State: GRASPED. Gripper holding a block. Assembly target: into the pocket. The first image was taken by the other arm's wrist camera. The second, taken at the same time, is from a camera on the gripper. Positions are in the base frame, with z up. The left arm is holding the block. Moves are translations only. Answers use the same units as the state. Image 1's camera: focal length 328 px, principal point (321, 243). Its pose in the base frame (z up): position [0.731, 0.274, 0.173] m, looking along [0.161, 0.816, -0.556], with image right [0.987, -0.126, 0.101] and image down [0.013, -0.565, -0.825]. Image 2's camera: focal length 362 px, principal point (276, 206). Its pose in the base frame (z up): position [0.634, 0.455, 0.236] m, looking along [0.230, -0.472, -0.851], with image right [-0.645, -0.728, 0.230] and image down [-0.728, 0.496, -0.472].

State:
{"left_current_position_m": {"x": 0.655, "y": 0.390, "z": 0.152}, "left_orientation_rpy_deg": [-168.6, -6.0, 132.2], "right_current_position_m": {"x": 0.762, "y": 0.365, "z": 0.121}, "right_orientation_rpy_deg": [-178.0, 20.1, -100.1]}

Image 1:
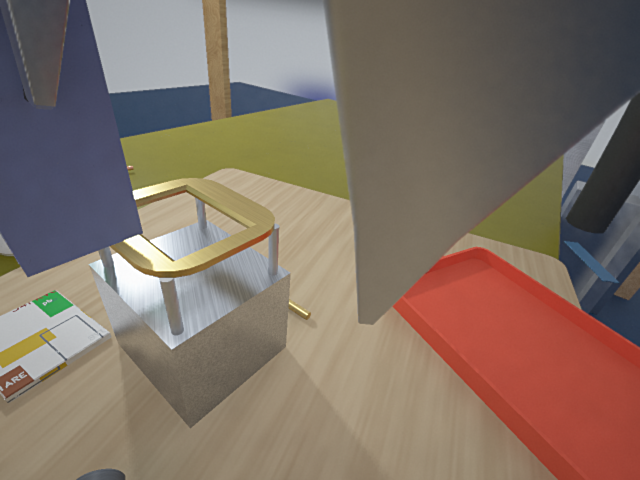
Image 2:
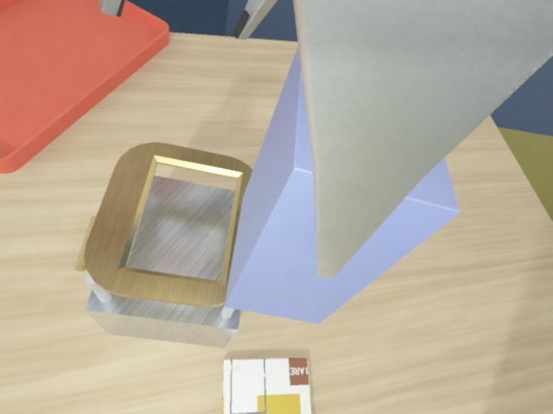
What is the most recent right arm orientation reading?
[-178.0, 20.1, -100.1]

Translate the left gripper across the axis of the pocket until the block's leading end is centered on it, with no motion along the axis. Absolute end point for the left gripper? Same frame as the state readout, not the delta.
{"x": 0.693, "y": 0.407, "z": 0.152}

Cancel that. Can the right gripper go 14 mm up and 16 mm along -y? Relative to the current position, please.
{"x": 0.000, "y": -0.016, "z": 0.014}
